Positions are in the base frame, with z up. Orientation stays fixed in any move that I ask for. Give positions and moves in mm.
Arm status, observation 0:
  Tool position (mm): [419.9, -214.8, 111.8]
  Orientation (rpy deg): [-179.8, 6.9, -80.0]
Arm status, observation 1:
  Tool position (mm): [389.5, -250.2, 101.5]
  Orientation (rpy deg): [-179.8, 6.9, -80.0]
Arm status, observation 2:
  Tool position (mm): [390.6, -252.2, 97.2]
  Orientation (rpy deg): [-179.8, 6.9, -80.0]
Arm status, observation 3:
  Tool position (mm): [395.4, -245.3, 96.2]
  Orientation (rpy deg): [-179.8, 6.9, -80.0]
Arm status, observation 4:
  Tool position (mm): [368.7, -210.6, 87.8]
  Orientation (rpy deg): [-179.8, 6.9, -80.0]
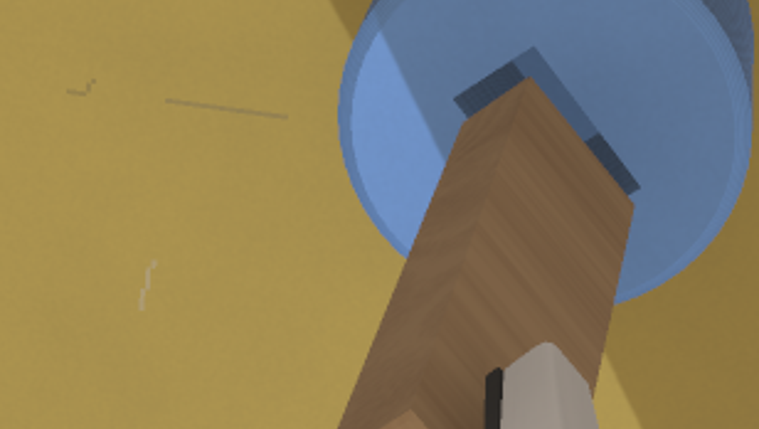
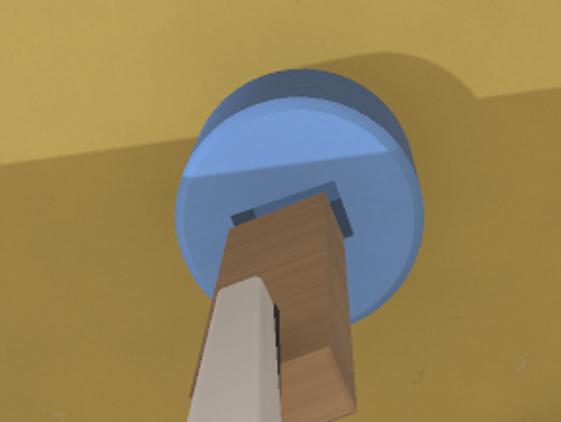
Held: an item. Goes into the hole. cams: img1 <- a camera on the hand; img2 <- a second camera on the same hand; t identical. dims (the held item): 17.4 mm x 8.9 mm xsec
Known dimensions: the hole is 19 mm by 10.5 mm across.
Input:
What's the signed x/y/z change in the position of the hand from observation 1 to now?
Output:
[-20.8, 39.6, -13.7]

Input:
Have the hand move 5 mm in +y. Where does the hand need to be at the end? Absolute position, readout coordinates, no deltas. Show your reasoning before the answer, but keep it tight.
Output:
Now at [368.7, -210.6, 87.8]
Move by [0.0, 5.0, 0.0]
x: 368.7 + 0.0 = 368.7
y: -210.6 + 5.0 = -205.6
z: 87.8 + 0.0 = 87.8
Final answer: [368.7, -205.6, 87.8]
